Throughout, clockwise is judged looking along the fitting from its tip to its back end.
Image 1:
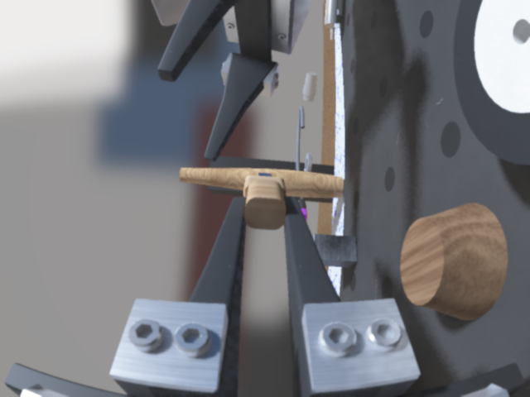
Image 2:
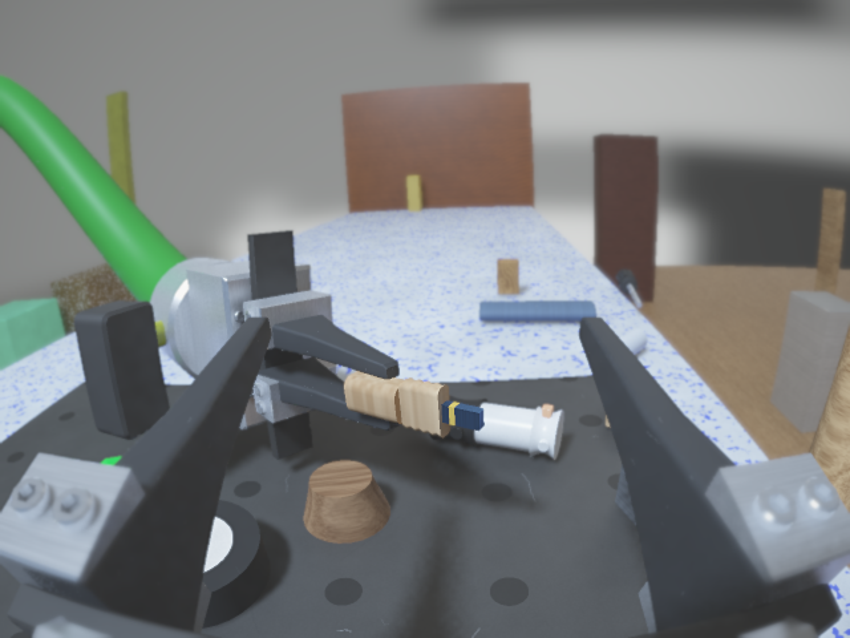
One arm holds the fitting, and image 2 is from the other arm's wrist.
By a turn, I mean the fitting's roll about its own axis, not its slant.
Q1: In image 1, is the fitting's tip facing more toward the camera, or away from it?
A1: Away
